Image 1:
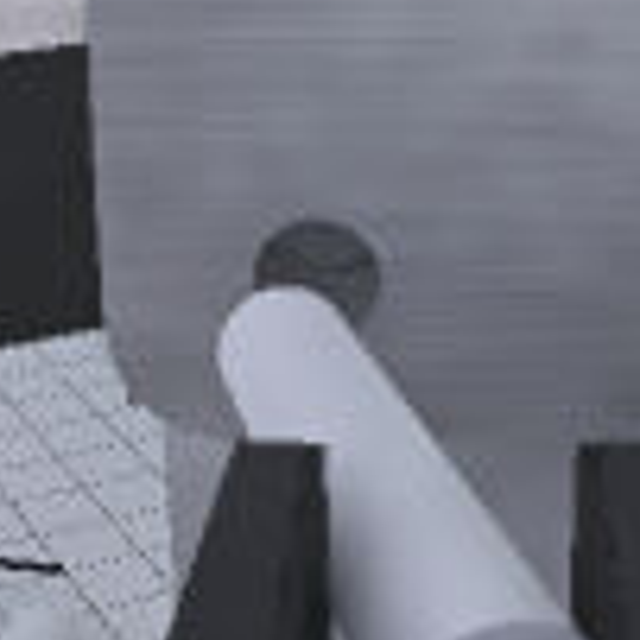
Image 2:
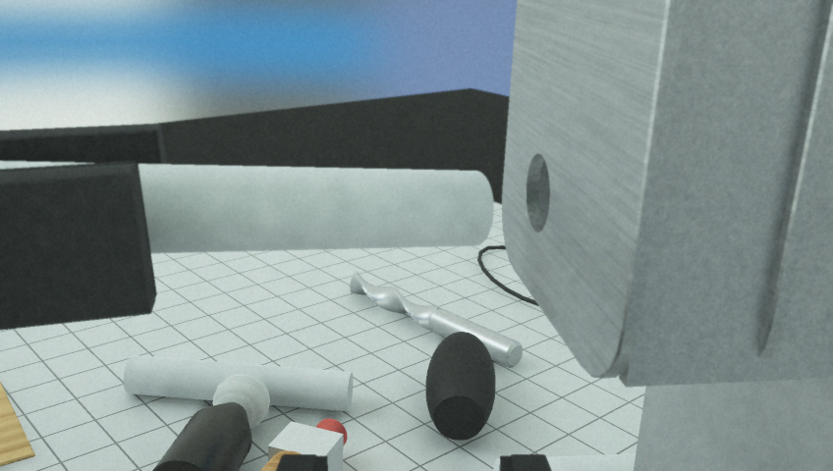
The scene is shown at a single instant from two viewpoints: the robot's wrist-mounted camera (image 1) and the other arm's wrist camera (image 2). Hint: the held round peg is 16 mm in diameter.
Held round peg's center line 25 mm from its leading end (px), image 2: (364, 208)
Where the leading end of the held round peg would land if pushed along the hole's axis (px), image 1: (293, 312)
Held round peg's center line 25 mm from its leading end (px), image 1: (324, 418)
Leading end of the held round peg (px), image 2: (474, 208)
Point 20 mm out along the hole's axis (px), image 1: (303, 341)
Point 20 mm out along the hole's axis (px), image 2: (443, 193)
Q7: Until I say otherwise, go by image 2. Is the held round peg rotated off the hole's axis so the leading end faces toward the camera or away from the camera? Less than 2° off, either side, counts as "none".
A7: Away
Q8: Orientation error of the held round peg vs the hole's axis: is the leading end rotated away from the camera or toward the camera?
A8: Away
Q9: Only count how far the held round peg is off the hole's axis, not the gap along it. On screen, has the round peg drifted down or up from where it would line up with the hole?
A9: Down
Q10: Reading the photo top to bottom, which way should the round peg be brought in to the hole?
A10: Toward the top
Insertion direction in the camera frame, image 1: [0.00, -0.20, 0.98]
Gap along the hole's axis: 12.5 mm
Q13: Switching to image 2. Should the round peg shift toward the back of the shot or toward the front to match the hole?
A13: Toward the front
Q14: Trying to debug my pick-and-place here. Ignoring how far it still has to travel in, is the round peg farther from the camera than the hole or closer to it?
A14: Farther
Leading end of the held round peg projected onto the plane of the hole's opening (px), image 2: (531, 207)
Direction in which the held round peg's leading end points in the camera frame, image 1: [-0.26, -0.10, 0.96]
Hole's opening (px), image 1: (316, 281)
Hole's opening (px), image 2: (537, 193)
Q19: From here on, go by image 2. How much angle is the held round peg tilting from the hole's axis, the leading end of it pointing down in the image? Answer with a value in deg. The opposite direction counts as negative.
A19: 0
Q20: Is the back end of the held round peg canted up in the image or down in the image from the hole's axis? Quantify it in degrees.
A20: 0°
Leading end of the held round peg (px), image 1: (284, 350)
